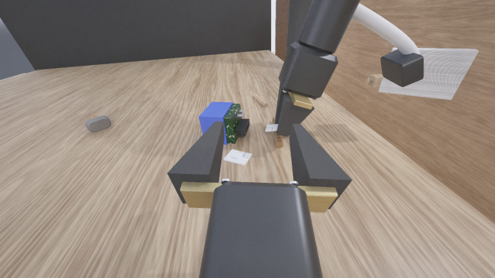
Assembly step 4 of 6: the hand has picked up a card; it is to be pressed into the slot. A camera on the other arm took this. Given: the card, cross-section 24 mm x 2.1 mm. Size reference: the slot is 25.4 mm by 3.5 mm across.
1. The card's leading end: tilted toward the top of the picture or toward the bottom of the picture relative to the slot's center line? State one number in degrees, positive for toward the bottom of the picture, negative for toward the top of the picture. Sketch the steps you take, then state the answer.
Leading end at (266, 128)
10 mm back along its center line: (272, 127)
If it were straight, that would be at (272, 128)
The difference has a component of 0.8 px toward the top of the picture
At about 0.66 px/mm, that's 0.8 / 0.66 = 1.2 mm
Its back end leans asin(1.2 / 10) = 7° that way, so its leading end points toward the bottom of the picture
So: 7
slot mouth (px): (247, 127)
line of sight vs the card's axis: 80 deg
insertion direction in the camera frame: [-0.98, -0.06, 0.20]
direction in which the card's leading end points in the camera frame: [-0.96, 0.06, 0.27]
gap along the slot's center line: 29.5 mm
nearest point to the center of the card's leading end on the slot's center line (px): (266, 128)
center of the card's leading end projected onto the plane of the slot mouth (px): (247, 127)
